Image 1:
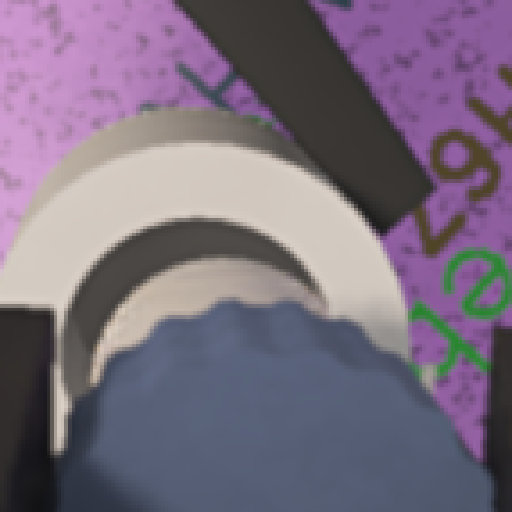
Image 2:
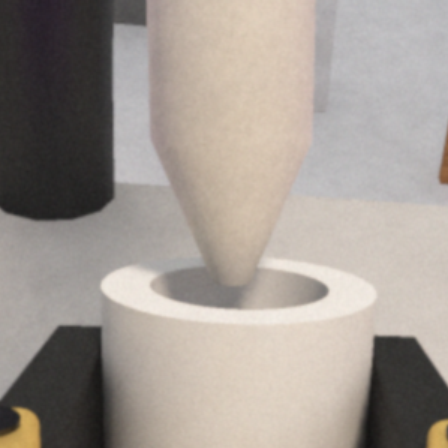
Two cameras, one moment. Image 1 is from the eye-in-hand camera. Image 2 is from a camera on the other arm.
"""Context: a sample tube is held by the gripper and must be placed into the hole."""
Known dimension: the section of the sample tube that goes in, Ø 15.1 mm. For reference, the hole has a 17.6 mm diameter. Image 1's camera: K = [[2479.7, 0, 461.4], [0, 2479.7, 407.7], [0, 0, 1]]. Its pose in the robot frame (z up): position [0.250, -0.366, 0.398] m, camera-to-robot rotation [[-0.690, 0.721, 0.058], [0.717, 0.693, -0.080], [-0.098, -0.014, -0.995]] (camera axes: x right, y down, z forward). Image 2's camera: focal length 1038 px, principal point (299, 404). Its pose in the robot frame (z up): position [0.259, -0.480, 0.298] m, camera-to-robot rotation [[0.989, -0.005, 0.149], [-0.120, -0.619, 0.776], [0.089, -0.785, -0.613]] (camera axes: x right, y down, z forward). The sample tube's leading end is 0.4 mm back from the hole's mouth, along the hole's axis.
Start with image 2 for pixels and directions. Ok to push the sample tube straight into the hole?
Yes. It's lined up and straight, so push it straight in.
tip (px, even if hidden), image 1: (213, 352)
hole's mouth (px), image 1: (199, 355)
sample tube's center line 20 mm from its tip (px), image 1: (228, 408)
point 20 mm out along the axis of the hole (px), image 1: (207, 419)
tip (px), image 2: (231, 281)
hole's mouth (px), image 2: (240, 286)
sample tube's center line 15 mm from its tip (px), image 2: (231, 123)
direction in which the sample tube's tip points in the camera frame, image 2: [-0.02, 0.93, 0.35]
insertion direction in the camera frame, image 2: [-0.05, 0.94, 0.35]
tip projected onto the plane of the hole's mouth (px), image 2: (231, 284)
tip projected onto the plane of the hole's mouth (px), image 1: (213, 351)
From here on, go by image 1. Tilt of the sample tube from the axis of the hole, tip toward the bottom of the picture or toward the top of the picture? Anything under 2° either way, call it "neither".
neither
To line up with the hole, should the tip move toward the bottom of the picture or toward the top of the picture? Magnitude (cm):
0.03 cm down
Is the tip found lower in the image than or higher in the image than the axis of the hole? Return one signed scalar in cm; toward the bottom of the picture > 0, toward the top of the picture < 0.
-0.03
